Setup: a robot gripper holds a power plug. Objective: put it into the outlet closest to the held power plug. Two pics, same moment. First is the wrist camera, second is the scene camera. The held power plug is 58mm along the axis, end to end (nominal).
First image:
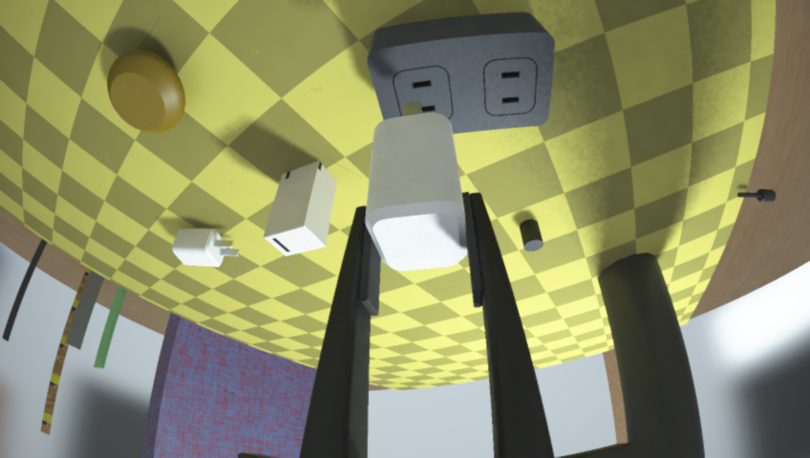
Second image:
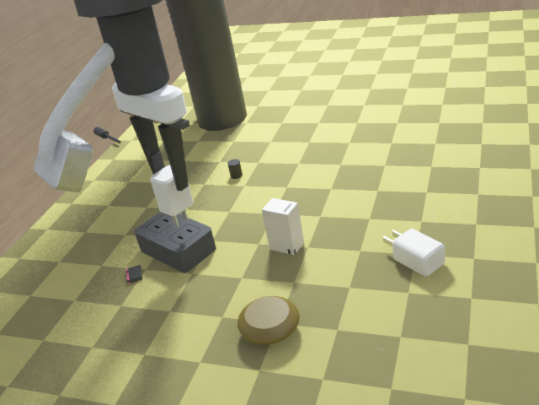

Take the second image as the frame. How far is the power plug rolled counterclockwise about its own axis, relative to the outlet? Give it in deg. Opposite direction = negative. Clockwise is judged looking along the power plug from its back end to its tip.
0
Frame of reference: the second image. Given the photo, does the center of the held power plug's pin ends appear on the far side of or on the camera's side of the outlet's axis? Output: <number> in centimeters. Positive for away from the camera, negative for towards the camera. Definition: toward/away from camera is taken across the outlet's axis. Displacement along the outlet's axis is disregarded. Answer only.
-0.45
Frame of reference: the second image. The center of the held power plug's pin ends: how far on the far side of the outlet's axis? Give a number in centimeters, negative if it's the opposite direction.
-0.45
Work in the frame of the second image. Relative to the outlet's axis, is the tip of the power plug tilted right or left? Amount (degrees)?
0 degrees
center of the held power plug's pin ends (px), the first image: (415, 116)
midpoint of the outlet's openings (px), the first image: (424, 97)
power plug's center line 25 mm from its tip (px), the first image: (417, 160)
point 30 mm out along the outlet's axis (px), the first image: (427, 140)
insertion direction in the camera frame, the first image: [0.00, -0.81, 0.59]
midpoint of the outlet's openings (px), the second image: (184, 234)
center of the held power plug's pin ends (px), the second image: (181, 222)
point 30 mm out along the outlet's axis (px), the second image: (177, 210)
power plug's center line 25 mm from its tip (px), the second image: (175, 201)
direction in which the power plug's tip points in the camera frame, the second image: [0.15, 0.83, 0.53]
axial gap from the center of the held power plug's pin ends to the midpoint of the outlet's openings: 1.78 cm
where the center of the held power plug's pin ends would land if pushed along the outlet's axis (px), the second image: (185, 236)
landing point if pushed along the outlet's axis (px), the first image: (414, 92)
